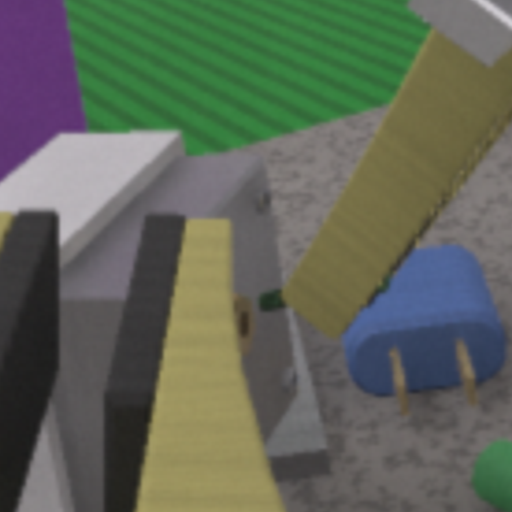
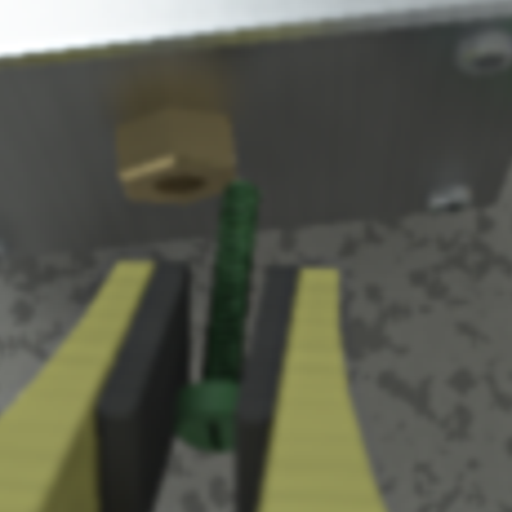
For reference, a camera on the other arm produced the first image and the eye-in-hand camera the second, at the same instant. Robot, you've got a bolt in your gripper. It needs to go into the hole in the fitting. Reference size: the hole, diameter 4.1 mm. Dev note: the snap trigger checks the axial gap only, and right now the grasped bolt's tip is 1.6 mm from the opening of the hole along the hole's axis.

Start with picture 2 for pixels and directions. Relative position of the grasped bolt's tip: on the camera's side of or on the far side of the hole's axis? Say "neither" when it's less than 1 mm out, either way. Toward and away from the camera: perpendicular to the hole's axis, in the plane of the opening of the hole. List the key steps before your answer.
Picture 2: tip at [241, 191], hole at [180, 184]
Picture 1: tip at [263, 302], hole at [244, 324]
Let g be the gap along the axis, d the offset away from picture 2's camera, and s the offset to the right in picture 2
s ≈ 4.6 mm
In picture 2 it looks 0.9 mm out along the axis: 0.94 g + 0.35 d - 0.01 s = 0.9
In picture 1 it looks -3.3 mm across the axis (down is positive): 0.91 d - 0.42 s = -3.3
Solving: g = 1.6 mm, d = -1.5 mm
So: Camera's side
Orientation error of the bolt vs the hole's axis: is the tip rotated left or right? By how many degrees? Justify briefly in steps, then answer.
Tip at [241, 191]
20 mm back along its center line: [216, 421]
If it were straight, that would be at [268, 451]
The difference has a component of 49.7 px left
At about 14.49 px/mm, that's 49.7 / 14.49 = 3.4 mm
Its back end leans asin(3.4 / 20) = 10° that way, so its tip points right
So: Right, 10°
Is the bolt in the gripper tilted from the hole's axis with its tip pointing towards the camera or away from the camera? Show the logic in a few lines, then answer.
If it were straight, the bolt would be seen about 70° from end-on
It's seen about 52° from end-on
Its back end leans 70 - 52 = 18° towards the camera, so its tip points away from the camera
So: Away
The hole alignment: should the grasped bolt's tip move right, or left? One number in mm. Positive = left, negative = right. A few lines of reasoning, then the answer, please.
Tip at [241, 191], hole at [180, 184]
Gap along the axis ≈ 1.6 mm
Pushed straight in, it lands at [239, 172]
Its miss has a component of 59.9 px right
Scale that way ≈ 13.15 px/mm
Offset = 59.9 / 13.15 = 4.6 mm
So: 4.6
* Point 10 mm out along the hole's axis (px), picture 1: [309, 326]
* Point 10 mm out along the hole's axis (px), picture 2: [191, 308]
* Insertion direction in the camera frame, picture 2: [-0.12, -0.94, 0.32]
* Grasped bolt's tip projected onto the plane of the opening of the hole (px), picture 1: [253, 302]
